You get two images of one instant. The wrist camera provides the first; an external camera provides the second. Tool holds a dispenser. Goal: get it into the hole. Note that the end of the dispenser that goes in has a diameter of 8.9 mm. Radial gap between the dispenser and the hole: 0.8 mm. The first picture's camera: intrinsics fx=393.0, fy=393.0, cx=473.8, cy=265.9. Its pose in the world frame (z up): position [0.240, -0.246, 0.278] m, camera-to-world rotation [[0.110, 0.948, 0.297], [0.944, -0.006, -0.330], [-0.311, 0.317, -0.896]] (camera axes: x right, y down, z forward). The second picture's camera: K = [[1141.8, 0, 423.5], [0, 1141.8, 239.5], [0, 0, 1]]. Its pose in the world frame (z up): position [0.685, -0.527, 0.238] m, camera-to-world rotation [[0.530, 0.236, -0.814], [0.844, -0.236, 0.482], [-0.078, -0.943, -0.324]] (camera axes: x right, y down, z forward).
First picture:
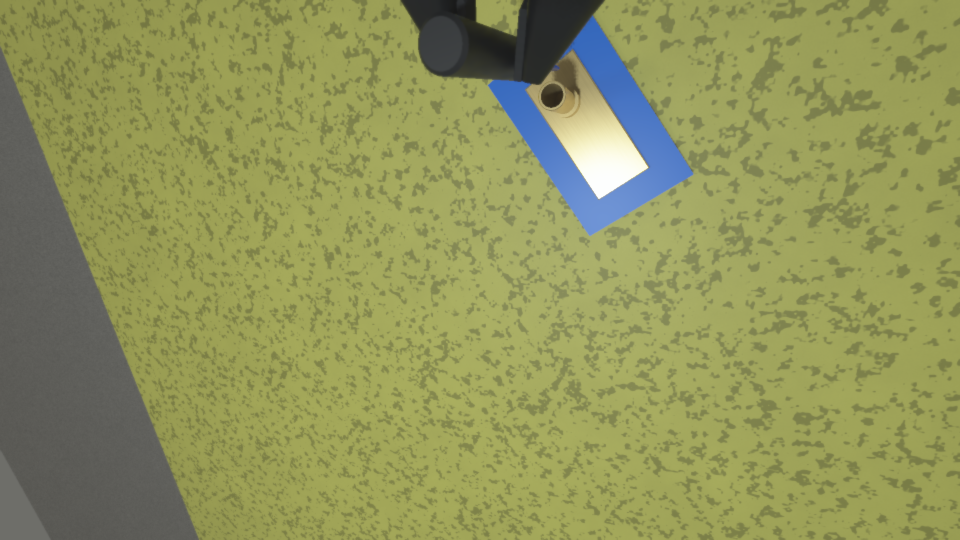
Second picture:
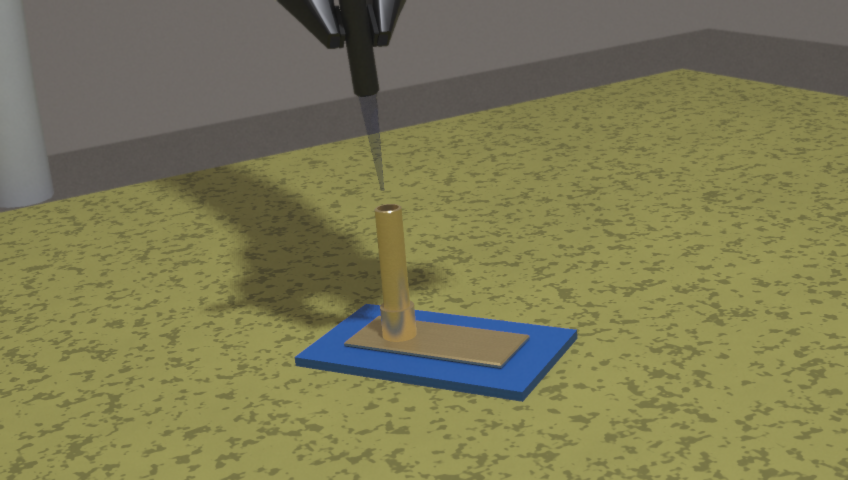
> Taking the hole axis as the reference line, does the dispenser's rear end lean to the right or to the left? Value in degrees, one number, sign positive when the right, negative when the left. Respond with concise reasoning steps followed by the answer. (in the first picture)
Leading end at [557, 68]
50 mm back along its center line: [524, 61]
If it were straight, that would be at [539, 48]
The difference has a component of 14.1 px to the left
At about 2.95 px/mm, that's 14.1 / 2.95 = 4.8 mm
Its rear end leans asin(4.8 / 50) = 6° that way, so its leading end points to the right
So: -6
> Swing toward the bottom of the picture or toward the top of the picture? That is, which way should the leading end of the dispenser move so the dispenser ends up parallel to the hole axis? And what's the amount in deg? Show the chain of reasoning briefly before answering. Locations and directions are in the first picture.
Leading end at [557, 68]
50 mm back along its center line: [524, 61]
If it were straight, that would be at [539, 48]
The difference has a component of 12.5 px toward the bottom of the picture
At about 3.33 px/mm, that's 12.5 / 3.33 = 3.8 mm
Its rear end leans asin(3.8 / 50) = 4° that way, so its leading end points toward the top of the picture
So: 4° down
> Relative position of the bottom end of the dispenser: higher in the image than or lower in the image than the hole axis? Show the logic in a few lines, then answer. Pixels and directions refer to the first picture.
Leading end at [557, 68], hole at [551, 95]
Gap along the axis ≈ 5.7 mm
Pushed straight in, it lands at [558, 70]
Its miss has a component of 25.6 px toward the top of the picture
Scale that way ≈ 2.36 px/mm
Offset = 25.6 / 2.36 = 10.8 mm
So: higher
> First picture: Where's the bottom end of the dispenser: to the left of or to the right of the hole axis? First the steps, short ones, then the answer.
Leading end at [557, 68], hole at [551, 95]
Gap along the axis ≈ 5.7 mm
Pushed straight in, it lands at [558, 70]
Its miss has a component of 5.3 px to the right
Scale that way ≈ 2.17 px/mm
Offset = 5.3 / 2.17 = 2.4 mm
So: right
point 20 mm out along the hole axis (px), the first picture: [545, 92]
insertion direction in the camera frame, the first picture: [0.31, -0.32, 0.90]
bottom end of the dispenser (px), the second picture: [382, 190]
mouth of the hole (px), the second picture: [387, 207]
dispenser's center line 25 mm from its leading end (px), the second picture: [374, 142]
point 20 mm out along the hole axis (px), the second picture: [384, 167]
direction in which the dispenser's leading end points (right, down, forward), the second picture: [0.13, 0.90, 0.42]
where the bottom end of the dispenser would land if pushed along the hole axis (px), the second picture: [383, 201]
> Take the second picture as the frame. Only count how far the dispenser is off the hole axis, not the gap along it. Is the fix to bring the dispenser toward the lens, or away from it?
Toward the lens, 10.9 mm.
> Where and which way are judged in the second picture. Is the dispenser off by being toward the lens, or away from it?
Away from the lens, 10.9 mm.
